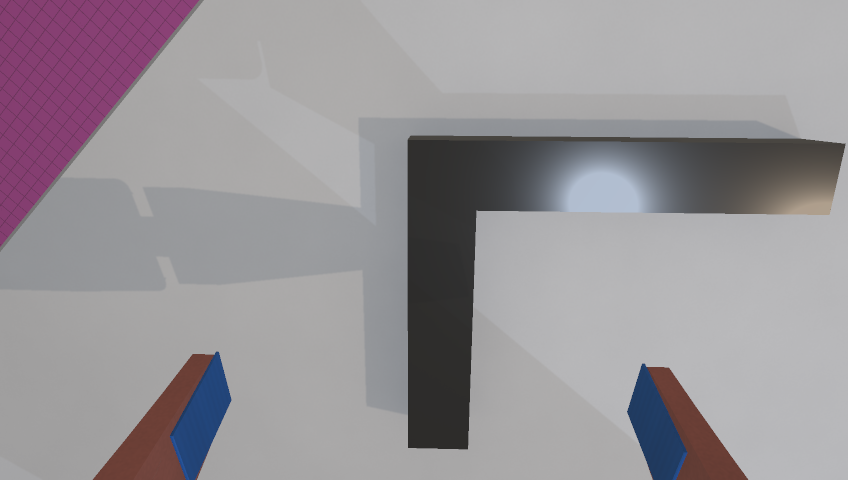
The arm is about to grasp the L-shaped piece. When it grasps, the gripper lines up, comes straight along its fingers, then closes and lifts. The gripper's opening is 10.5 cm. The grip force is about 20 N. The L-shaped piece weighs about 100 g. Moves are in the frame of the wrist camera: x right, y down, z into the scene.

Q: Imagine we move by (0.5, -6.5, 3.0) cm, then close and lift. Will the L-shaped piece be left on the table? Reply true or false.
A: true
